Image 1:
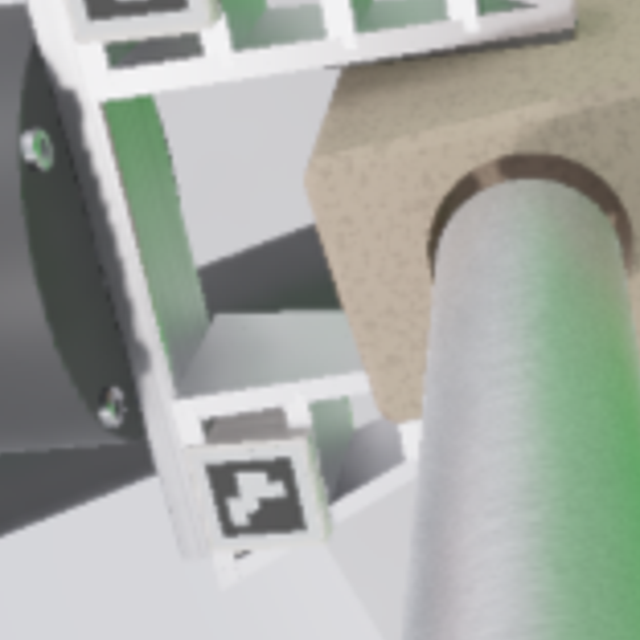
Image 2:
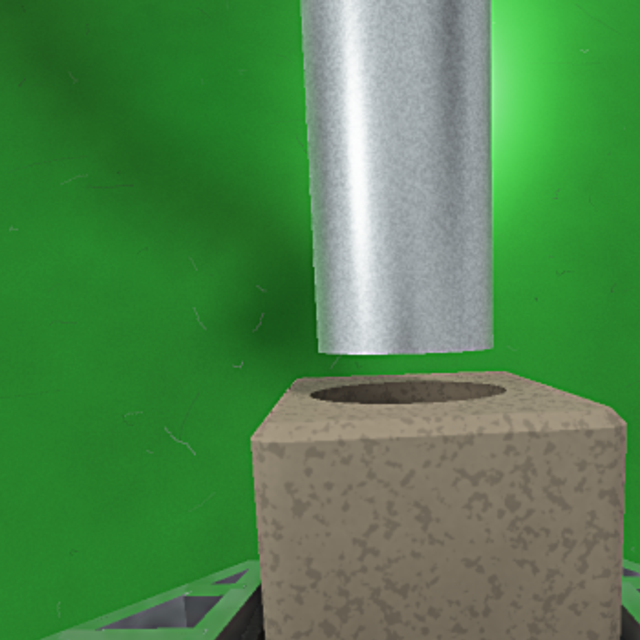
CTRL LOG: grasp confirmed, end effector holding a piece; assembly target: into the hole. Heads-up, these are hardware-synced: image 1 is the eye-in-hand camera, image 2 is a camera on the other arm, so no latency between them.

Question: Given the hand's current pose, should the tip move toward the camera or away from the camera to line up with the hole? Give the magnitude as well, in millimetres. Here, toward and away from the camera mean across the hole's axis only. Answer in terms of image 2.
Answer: 0.2 mm away

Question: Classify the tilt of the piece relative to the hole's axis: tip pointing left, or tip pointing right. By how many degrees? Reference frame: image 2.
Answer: 0°

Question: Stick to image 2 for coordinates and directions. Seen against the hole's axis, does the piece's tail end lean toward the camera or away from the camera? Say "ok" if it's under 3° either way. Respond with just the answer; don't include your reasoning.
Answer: ok
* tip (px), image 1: (529, 268)
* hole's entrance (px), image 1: (530, 251)
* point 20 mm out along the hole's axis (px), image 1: (534, 326)
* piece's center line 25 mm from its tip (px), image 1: (533, 369)
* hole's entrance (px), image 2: (408, 391)
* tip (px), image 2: (406, 349)
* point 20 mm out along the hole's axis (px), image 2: (403, 214)
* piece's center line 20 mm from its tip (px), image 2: (401, 167)
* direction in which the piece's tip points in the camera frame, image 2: [0.02, 0.98, 0.18]
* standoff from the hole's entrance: 4.9 mm
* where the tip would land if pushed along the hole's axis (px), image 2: (407, 391)
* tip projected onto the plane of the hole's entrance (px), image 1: (528, 251)

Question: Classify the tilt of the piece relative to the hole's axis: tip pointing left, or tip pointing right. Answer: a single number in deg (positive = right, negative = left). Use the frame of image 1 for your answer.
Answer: 0
